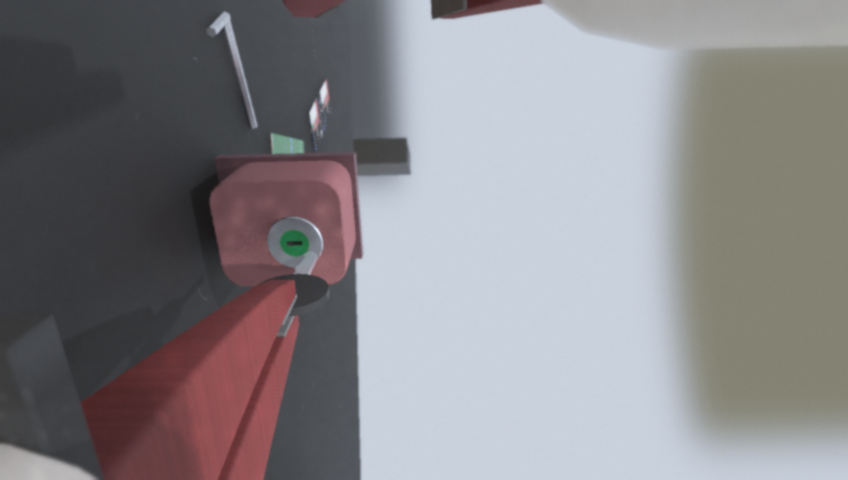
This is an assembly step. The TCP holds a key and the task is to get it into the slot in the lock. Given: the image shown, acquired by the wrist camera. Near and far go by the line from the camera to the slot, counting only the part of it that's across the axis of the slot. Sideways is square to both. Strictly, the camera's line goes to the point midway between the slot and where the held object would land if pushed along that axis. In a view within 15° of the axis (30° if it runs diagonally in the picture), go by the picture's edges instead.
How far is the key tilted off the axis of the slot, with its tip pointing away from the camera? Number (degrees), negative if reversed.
+1
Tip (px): (311, 253)
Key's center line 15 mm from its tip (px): (303, 269)
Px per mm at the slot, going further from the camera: 2.2
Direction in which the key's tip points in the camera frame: [0.00, -0.37, 0.93]
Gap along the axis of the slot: 6.1 mm
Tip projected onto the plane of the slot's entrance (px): (314, 247)
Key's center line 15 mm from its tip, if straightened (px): (303, 270)
